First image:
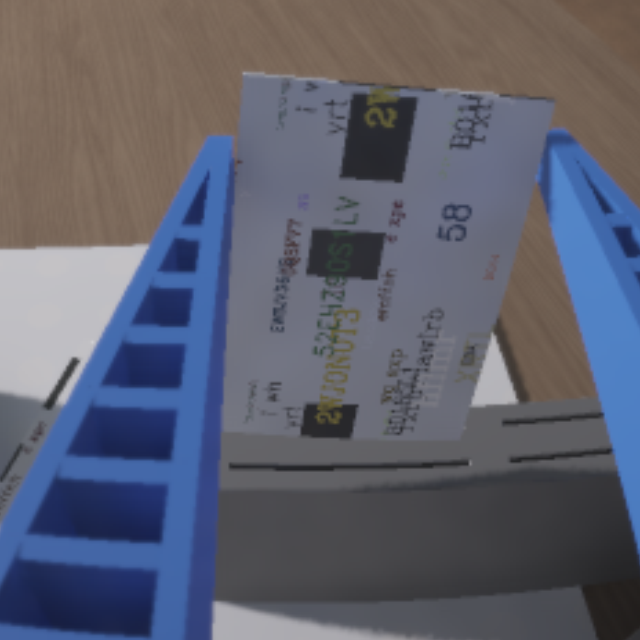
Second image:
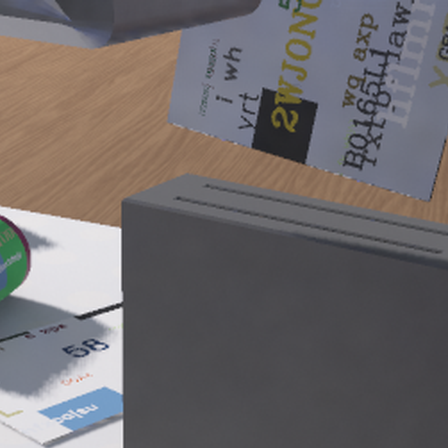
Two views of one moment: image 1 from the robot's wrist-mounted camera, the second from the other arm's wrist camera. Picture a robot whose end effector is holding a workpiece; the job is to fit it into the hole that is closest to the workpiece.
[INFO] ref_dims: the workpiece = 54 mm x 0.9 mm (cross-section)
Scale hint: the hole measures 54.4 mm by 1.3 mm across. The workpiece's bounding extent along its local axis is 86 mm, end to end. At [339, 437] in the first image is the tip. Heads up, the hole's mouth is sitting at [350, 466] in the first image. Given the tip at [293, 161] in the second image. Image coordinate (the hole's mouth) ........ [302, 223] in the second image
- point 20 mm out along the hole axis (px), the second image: [309, 115]
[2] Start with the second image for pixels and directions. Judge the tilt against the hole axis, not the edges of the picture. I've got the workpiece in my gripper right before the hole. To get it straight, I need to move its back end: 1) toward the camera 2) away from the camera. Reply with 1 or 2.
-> 1
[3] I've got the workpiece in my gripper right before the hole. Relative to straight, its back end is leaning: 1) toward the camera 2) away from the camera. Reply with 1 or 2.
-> 2
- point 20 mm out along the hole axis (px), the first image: [354, 415]
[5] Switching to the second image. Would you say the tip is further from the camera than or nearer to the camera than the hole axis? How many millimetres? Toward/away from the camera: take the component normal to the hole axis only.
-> further, 2 mm
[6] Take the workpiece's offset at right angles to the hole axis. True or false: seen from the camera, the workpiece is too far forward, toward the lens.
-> False
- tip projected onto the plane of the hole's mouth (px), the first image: [337, 464]
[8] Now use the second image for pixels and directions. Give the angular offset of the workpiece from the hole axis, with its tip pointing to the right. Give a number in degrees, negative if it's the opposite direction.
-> -8
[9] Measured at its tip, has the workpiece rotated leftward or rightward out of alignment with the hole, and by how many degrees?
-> Leftward, 8°
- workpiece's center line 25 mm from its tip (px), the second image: [322, 20]
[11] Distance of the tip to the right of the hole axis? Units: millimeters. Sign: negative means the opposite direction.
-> -2
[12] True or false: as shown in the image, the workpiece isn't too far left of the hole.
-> False
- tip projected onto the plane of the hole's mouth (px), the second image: [290, 219]
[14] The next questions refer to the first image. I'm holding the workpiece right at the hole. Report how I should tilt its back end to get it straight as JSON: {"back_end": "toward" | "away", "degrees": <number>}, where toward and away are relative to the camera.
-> {"back_end": "toward", "degrees": 7}
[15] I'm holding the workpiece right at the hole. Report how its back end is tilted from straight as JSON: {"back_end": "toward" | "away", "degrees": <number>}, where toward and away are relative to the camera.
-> {"back_end": "away", "degrees": 7}
